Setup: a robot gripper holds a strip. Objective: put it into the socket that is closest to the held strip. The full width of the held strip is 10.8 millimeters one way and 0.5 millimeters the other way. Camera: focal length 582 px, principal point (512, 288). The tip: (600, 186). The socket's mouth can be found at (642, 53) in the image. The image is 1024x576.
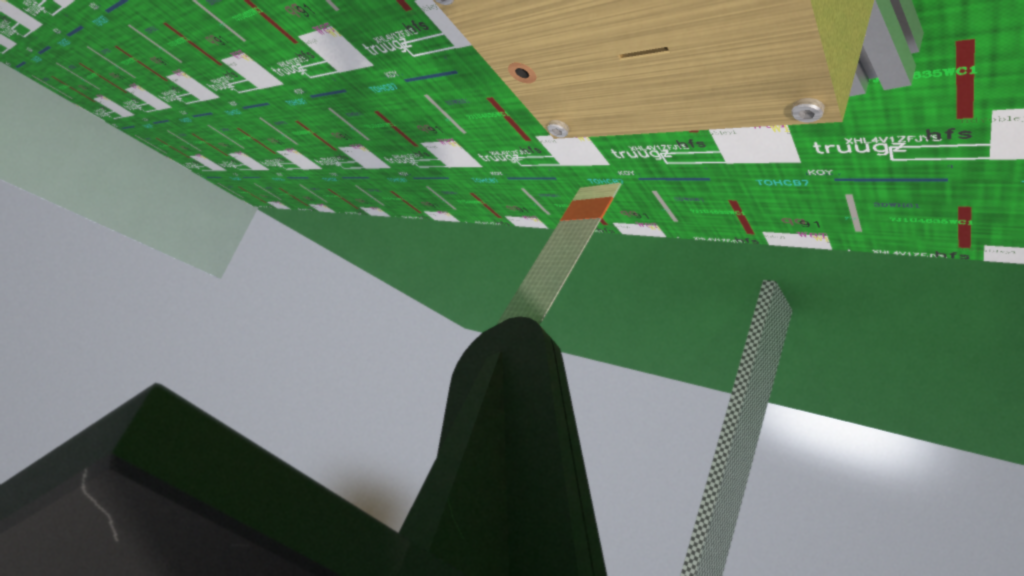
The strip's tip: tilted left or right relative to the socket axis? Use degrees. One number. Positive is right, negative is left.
9
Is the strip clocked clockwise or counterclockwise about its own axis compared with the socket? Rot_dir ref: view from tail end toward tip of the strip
Counterclockwise
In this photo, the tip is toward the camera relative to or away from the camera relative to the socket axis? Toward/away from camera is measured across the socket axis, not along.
Away
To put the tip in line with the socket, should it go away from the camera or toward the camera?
Toward
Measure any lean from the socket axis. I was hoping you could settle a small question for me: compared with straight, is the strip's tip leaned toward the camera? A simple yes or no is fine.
No
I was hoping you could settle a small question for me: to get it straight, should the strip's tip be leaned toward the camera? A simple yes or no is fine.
Yes
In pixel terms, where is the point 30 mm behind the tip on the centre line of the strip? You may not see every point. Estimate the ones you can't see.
(534, 295)
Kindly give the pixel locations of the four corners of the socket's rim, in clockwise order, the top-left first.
(618, 55), (666, 47), (668, 51), (620, 59)
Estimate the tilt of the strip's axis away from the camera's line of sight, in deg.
52°
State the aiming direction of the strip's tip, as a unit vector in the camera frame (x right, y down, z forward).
[0.48, -0.77, 0.42]
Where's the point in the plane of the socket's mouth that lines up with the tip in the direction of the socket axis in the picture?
(640, 76)
